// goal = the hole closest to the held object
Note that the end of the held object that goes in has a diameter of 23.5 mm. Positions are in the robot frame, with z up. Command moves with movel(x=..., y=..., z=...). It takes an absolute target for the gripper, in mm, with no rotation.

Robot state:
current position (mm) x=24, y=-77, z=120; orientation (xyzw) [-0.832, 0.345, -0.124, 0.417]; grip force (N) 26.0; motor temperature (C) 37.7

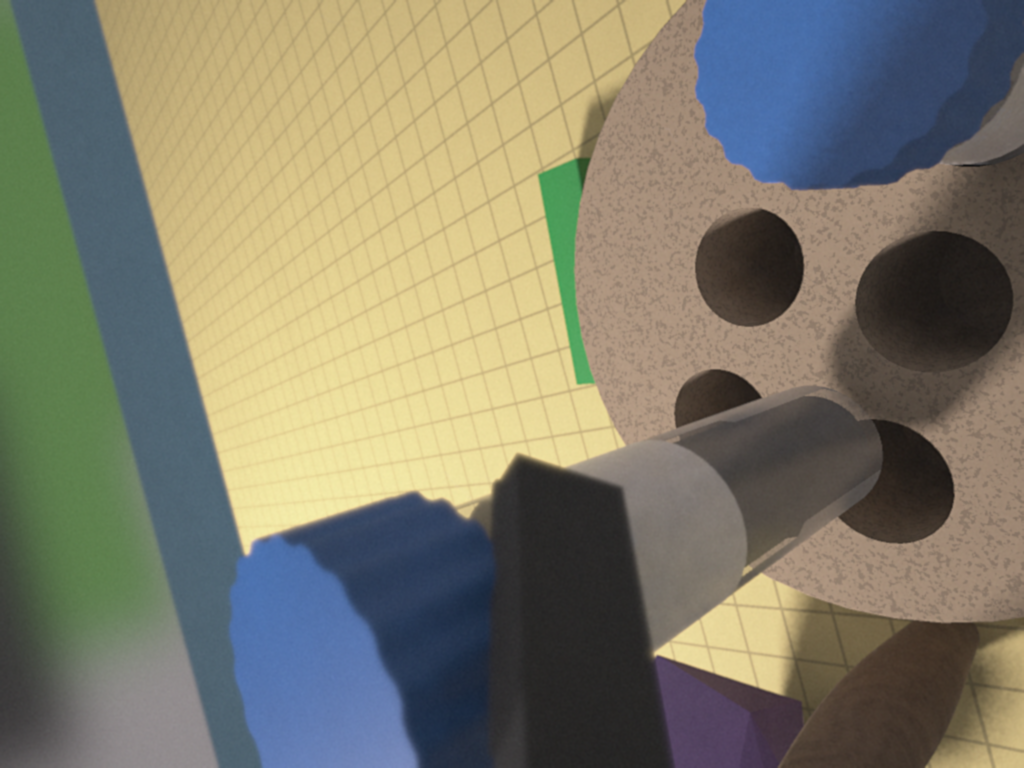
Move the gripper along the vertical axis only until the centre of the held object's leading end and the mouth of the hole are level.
movel(x=24, y=-77, z=110)
